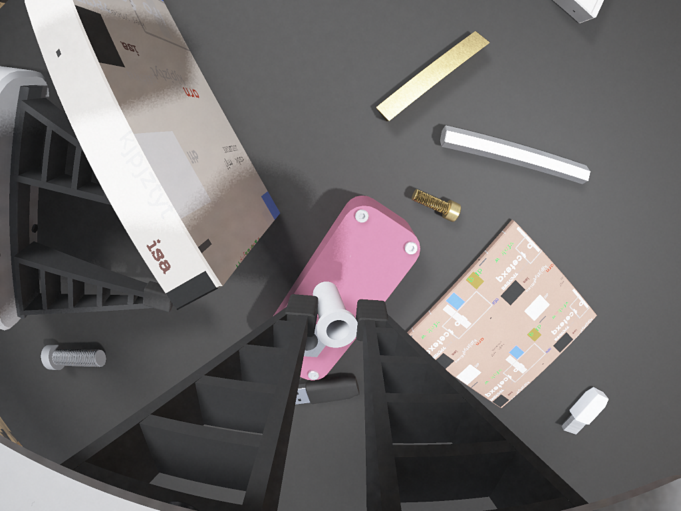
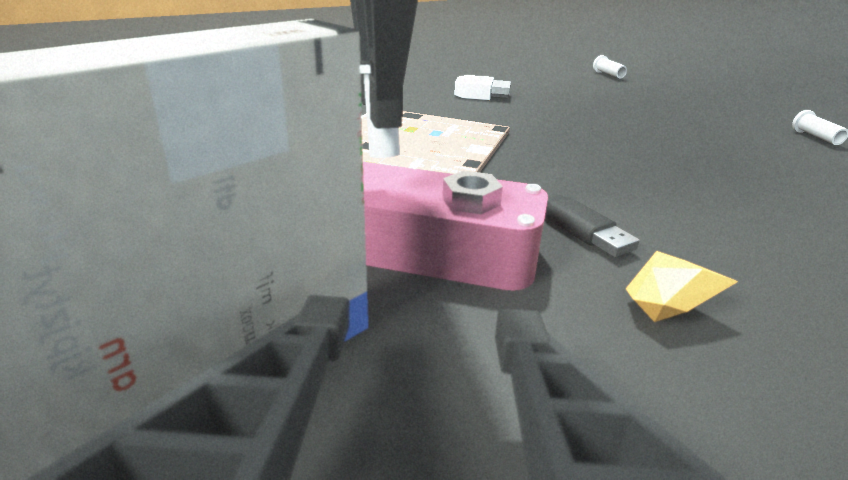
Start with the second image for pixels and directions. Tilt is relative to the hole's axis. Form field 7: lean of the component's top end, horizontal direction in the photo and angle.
Left, 4°

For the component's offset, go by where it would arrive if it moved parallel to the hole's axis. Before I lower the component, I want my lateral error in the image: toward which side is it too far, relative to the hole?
The left.

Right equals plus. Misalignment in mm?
-29.7 mm

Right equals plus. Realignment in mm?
29.7 mm

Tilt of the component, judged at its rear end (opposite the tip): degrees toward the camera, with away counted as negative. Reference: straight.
-11°

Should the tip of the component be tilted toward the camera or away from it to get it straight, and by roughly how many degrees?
Away from the camera, 11°

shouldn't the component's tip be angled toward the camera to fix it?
no
